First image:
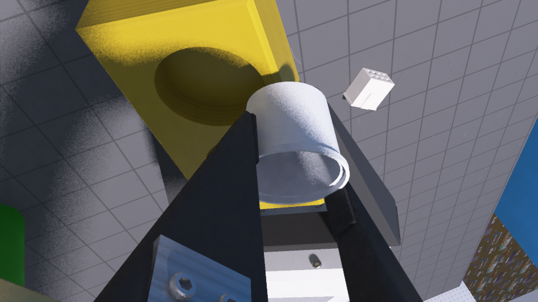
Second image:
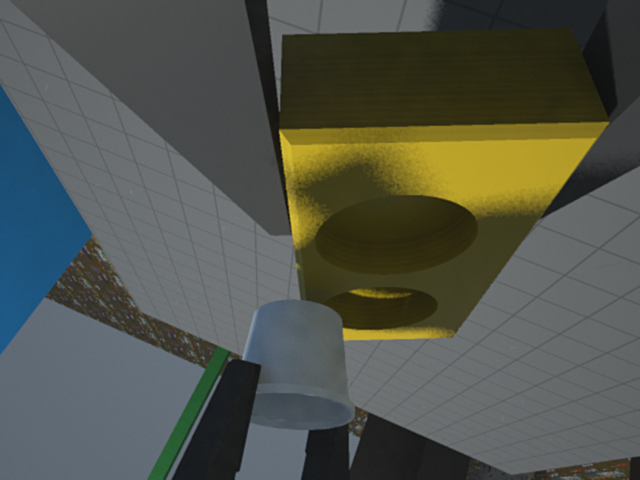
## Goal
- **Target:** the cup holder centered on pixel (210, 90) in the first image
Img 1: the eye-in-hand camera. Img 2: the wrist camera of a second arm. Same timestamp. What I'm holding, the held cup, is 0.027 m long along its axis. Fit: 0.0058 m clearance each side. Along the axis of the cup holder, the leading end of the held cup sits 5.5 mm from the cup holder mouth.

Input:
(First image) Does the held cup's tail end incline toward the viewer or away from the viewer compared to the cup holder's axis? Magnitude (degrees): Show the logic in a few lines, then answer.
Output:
If it were straight, the held cup would be seen about 48° from end-on
It's seen about 53° from end-on
Its tail end leans 53 - 48 = 5° away from the viewer, so its leading end points toward the viewer
Final answer: 5 deg away
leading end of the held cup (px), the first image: (286, 107)
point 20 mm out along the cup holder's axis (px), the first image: (201, 136)
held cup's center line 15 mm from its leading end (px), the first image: (289, 145)
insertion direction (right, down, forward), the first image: [0.07, -0.80, 0.59]
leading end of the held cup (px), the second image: (297, 320)
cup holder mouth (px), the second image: (377, 310)
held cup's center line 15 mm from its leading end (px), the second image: (293, 368)
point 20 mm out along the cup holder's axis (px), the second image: (382, 373)
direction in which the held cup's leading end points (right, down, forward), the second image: [0.05, -0.81, 0.58]
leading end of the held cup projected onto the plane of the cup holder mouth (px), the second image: (298, 303)
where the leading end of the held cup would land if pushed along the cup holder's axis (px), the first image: (287, 95)
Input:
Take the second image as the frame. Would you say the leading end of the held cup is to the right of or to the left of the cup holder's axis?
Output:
left
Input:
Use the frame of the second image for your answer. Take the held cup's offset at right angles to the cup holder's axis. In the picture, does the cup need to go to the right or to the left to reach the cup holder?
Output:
It needs to go to the right.
